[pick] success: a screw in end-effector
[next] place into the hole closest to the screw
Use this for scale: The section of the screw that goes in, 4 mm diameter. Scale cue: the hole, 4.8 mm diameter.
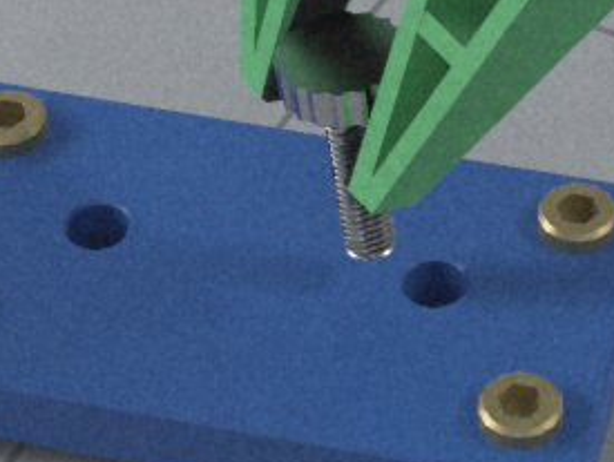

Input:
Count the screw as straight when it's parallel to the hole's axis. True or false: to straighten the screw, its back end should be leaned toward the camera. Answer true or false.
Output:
true
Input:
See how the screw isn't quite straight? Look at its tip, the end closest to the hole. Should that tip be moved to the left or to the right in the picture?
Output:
Left
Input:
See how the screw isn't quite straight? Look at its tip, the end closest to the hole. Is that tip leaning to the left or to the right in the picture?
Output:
Right
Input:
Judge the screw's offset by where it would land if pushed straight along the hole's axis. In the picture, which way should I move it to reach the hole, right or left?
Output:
right
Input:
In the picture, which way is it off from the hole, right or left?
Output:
left
